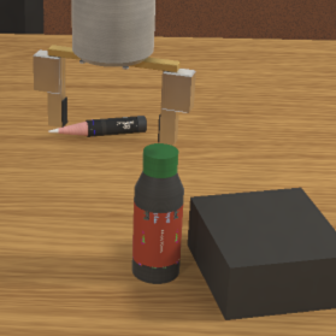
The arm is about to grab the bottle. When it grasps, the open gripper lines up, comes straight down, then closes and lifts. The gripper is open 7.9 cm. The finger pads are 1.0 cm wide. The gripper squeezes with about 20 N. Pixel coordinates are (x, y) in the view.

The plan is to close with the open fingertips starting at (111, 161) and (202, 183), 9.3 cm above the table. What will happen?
It's held firmly, and lifts cleanly.
